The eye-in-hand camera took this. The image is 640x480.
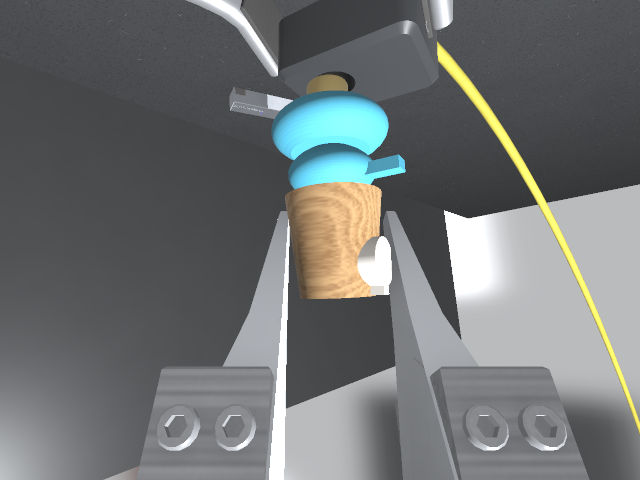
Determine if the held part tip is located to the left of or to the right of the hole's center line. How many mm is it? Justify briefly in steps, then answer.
Tip at [326, 86], hole at [333, 84]
Gap along the axis ≈ 0.9 mm
Pushed straight in, it lands at [326, 83]
Its miss has a component of 6.8 px to the left
Scale that way ≈ 3.73 px/mm
Offset = 6.8 / 3.73 = 1.8 mm
Final answer: Left, 1.8 mm

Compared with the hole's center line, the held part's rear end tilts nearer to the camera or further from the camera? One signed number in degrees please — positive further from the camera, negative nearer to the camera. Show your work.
If it were straight, the held part would be seen about 59° from end-on
It's seen about 59° from end-on
Its rear end leans 59 - 59 = 0°
Final answer: 0

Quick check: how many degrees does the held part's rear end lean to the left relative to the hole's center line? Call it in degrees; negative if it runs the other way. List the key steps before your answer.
Tip at [326, 86]
50 mm back along its center line: [336, 273]
If it were straight, that would be at [328, 273]
The difference has a component of 8.7 px to the right
At about 3.99 px/mm, that's 8.7 / 3.99 = 2.2 mm
Its rear end leans asin(2.2 / 50) = 3° that way, so its tip points to the left
Final answer: -3

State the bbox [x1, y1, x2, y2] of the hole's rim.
[312, 71, 355, 96]

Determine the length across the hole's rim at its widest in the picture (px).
43 px

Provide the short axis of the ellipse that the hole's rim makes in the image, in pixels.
25 px

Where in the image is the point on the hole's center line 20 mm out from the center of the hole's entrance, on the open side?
[334, 155]

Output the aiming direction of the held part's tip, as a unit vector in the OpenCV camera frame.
[-0.04, -0.99, 0.12]

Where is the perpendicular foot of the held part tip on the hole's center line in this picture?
[333, 87]
